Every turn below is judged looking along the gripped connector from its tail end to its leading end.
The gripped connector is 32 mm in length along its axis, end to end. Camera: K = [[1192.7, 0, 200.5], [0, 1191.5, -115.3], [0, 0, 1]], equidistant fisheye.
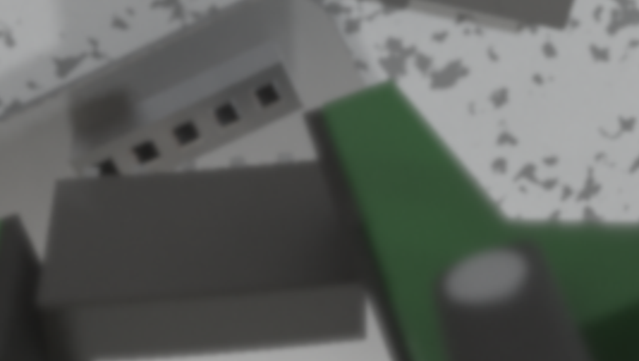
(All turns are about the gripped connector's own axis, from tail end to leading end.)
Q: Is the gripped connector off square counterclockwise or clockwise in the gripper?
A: clockwise
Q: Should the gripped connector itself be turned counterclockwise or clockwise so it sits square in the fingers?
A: counterclockwise
